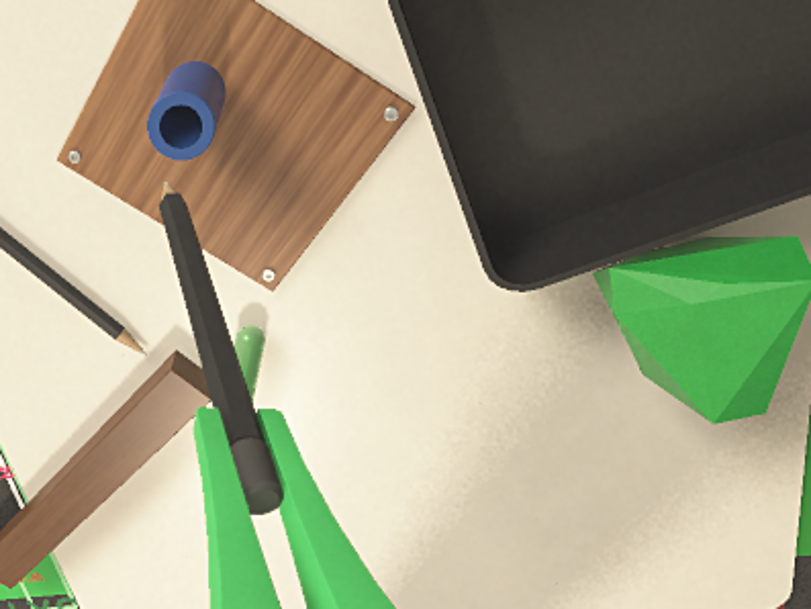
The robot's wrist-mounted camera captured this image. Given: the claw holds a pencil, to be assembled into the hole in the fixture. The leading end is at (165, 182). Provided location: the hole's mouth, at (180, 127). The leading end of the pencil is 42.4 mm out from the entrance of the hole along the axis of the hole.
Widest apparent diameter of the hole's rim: 44 px
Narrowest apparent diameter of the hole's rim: 43 px
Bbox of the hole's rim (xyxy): [159, 104, 202, 148]
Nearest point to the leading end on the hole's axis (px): (159, 176)
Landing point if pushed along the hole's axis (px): (185, 132)
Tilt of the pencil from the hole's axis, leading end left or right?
Left
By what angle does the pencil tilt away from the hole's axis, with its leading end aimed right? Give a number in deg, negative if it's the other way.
-14
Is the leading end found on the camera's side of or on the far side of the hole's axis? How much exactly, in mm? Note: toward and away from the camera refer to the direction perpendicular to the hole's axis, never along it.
Far side, 0.9 mm
